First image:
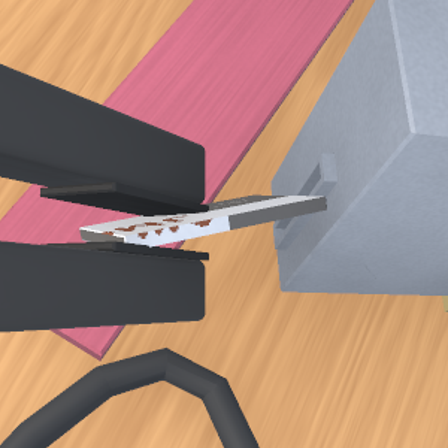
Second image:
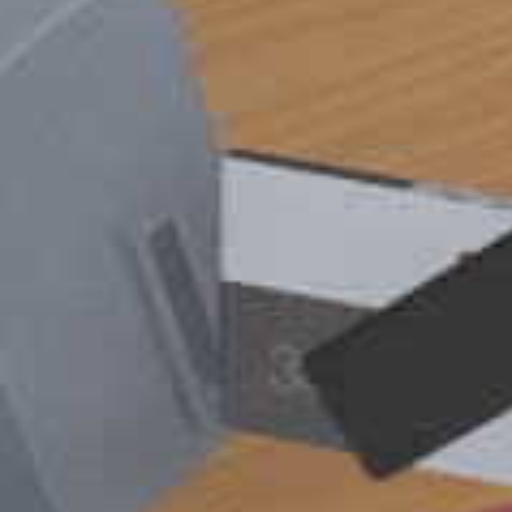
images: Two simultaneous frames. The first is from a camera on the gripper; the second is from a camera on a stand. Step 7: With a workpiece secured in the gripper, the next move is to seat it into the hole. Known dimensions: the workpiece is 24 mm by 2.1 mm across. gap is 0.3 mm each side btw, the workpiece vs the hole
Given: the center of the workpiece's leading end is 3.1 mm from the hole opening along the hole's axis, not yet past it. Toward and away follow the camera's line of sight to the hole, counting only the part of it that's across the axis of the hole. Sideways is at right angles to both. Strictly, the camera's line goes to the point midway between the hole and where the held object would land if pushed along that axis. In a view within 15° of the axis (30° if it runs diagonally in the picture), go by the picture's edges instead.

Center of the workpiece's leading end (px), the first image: (287, 201)
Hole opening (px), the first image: (295, 205)
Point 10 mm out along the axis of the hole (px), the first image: (240, 201)
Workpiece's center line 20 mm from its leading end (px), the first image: (176, 223)
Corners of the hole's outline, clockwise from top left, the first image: (319, 162), (321, 177), (276, 241), (275, 228)
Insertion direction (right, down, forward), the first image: [0.95, 0.02, 0.31]
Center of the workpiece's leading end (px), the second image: (225, 288)
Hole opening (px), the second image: (193, 320)
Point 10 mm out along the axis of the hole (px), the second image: (281, 374)
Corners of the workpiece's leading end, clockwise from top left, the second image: (218, 155), (233, 147), (232, 417), (218, 427)
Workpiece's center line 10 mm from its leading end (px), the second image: (335, 309)
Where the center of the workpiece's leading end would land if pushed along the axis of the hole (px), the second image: (198, 271)
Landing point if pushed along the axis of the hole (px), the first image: (305, 202)
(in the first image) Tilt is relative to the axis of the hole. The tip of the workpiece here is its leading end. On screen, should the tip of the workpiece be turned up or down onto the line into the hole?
down
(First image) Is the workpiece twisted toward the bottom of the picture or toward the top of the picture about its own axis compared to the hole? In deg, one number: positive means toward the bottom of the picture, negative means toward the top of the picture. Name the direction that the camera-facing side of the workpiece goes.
29
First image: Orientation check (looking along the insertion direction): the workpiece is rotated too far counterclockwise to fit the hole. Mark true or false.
False
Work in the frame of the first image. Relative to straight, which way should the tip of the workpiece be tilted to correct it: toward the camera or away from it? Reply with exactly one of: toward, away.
toward
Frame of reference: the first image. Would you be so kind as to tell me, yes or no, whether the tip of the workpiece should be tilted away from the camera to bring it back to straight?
No
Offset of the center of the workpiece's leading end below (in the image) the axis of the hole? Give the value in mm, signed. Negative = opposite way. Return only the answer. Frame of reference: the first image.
-0.5
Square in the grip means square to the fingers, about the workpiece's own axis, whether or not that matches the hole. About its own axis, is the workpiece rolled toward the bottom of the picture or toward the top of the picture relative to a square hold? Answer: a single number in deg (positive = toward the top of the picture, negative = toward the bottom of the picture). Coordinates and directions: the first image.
-8
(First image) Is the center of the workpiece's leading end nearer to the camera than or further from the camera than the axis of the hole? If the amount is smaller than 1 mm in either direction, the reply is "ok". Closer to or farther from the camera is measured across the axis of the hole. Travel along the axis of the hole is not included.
Nearer
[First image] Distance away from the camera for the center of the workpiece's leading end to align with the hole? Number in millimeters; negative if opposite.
4.9
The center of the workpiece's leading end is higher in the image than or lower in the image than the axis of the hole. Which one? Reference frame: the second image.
Higher
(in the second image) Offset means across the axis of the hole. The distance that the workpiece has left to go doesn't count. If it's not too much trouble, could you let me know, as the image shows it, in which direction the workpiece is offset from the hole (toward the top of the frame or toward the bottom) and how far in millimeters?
Toward the top of the frame, 3.6 mm
